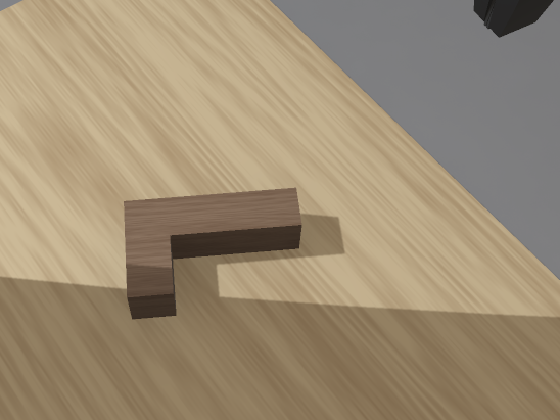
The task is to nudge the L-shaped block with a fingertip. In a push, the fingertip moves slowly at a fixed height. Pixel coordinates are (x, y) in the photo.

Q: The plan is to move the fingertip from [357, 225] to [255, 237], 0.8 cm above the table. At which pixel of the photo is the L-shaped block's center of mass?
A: [196, 238]

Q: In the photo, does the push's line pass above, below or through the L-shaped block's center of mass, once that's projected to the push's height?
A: Through it

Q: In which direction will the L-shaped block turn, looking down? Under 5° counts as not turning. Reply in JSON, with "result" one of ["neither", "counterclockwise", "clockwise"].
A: {"result": "neither"}
